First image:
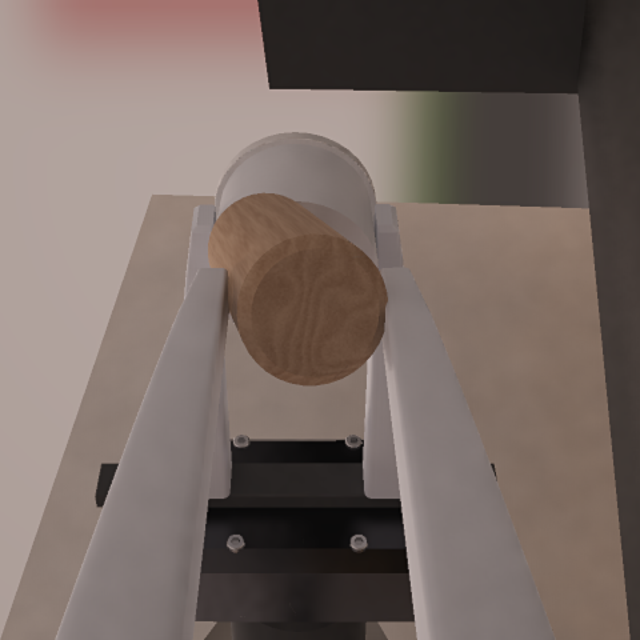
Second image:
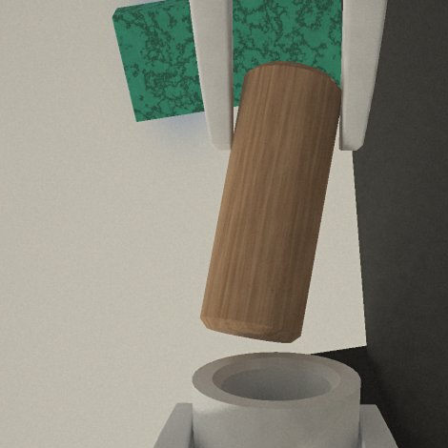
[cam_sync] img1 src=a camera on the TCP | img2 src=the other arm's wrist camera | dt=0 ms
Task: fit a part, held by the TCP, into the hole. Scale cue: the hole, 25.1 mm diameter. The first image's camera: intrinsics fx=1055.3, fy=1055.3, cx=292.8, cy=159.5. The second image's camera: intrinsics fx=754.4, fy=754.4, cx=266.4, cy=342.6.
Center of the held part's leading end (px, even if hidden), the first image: (263, 248)
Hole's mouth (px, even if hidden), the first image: (294, 275)
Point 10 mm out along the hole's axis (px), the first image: (294, 300)
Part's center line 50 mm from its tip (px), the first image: (301, 295)
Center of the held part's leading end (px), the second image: (248, 335)
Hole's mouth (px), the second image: (276, 377)
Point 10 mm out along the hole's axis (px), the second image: (276, 335)
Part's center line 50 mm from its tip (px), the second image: (285, 133)
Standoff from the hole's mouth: 6.6 mm
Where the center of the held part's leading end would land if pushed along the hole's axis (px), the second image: (249, 361)
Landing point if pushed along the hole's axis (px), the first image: (264, 233)
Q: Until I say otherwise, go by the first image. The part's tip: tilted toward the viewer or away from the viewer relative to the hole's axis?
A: Away
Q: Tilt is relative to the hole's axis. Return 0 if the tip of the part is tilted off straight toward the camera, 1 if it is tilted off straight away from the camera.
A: 1
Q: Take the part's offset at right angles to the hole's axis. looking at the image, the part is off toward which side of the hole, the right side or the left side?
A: the left side
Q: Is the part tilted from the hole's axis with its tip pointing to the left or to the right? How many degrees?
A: Left, 9°
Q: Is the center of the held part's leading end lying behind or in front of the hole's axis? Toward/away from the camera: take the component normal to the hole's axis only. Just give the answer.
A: In front
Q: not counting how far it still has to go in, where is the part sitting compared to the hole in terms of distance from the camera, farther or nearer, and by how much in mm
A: nearer, 10.8 mm
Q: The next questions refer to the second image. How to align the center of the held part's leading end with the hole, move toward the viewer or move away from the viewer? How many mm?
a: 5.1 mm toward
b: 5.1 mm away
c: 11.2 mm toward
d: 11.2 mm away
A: c
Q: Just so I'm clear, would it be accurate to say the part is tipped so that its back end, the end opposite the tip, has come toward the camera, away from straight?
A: No
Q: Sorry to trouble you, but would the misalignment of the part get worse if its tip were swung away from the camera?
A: No
